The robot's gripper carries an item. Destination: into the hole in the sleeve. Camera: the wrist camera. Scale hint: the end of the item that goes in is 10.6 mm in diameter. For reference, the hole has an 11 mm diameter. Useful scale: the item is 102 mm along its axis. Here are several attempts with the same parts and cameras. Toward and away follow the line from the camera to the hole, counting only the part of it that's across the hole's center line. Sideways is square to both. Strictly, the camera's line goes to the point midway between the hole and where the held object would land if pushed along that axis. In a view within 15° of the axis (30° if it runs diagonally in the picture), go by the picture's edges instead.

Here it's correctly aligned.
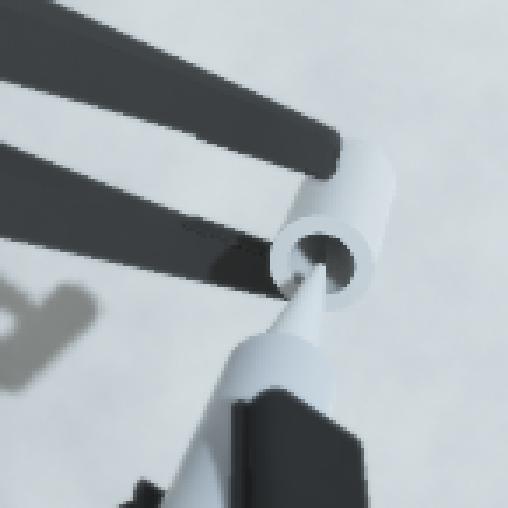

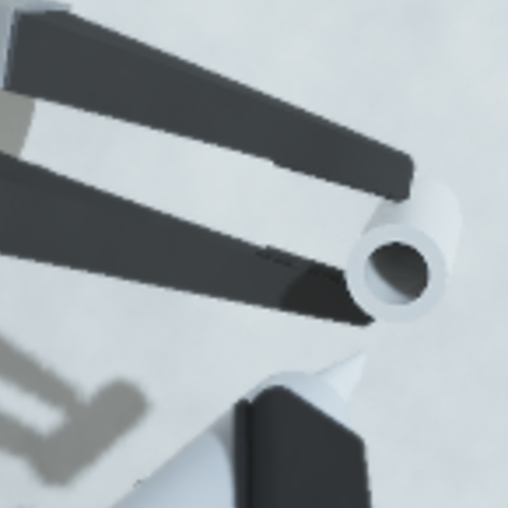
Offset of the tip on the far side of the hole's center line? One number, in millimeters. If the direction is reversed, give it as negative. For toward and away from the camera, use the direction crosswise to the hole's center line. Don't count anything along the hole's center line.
+12.8
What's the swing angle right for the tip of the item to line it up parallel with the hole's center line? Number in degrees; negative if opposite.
-7
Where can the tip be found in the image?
(361, 358)

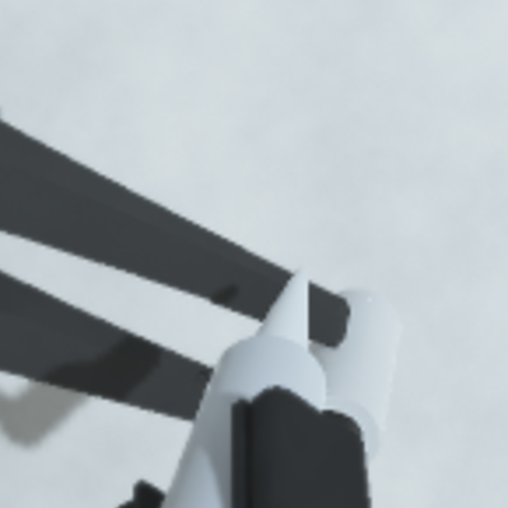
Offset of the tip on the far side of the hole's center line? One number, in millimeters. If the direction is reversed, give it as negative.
-29.4
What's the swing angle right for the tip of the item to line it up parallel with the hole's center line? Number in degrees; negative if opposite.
+2
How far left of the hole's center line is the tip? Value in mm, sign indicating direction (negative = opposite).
+12.4
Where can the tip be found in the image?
(301, 274)

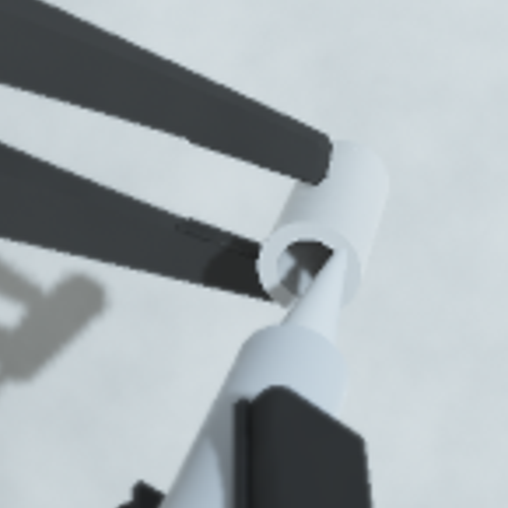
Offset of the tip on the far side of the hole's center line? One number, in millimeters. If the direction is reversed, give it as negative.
-6.1
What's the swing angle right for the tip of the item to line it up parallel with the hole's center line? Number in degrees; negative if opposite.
-1
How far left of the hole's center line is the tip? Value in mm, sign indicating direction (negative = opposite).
-3.9
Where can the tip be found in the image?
(341, 254)

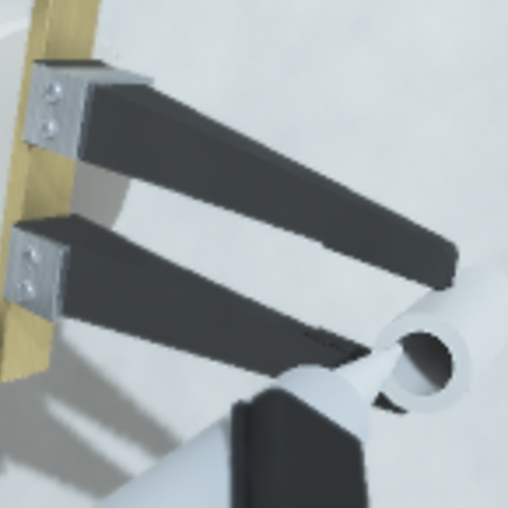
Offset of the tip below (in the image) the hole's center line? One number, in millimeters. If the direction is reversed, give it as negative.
-3.0
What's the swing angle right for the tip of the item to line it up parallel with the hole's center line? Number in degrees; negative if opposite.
0
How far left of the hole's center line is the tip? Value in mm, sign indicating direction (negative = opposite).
+3.1
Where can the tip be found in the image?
(397, 350)

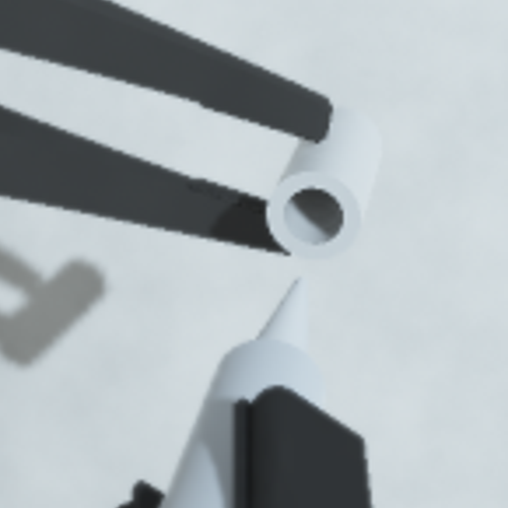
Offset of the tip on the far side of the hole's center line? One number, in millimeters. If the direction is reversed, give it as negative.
+0.9
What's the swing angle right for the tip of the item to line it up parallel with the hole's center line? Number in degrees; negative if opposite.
+2
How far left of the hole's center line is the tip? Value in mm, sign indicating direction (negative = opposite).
-2.2
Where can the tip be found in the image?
(301, 282)

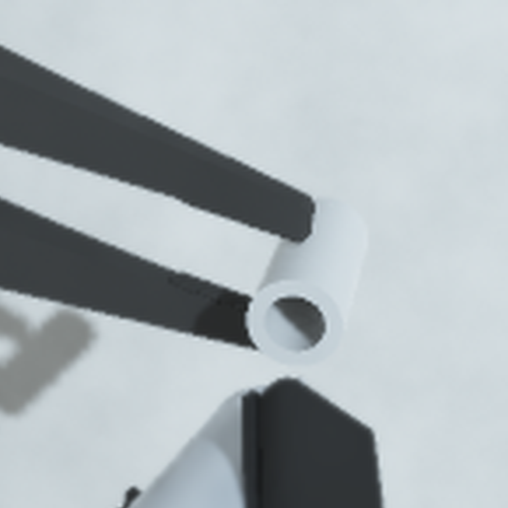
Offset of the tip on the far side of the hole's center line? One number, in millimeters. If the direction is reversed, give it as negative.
+2.2
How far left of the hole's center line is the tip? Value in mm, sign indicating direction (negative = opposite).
-4.3
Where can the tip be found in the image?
(301, 383)

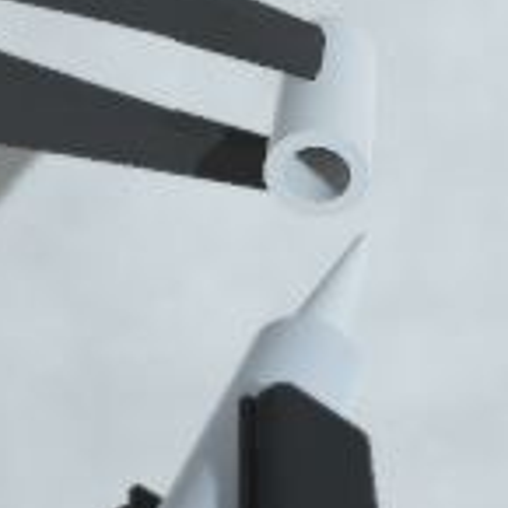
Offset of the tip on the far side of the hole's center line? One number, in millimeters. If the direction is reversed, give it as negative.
+5.0
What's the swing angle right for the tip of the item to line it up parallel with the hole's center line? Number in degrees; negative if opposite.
-11
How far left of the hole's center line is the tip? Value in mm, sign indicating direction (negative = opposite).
-8.2
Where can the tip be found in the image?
(363, 239)
